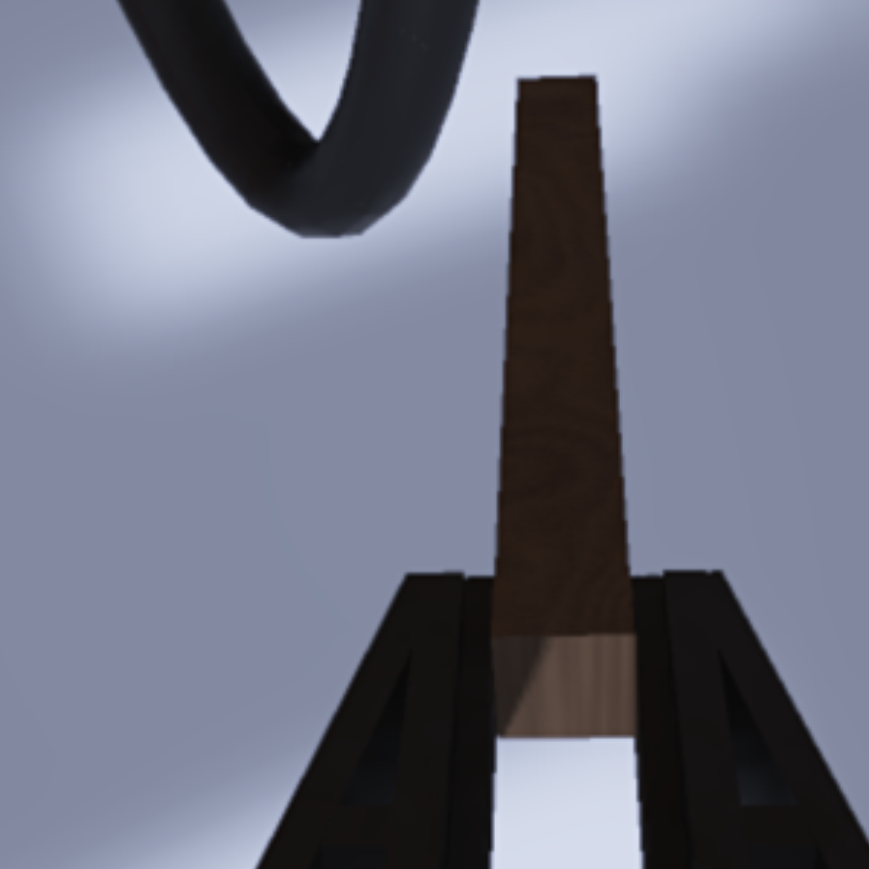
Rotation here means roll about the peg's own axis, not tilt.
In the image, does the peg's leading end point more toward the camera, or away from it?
away

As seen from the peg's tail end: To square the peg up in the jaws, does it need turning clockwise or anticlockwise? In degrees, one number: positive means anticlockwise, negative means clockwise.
-1
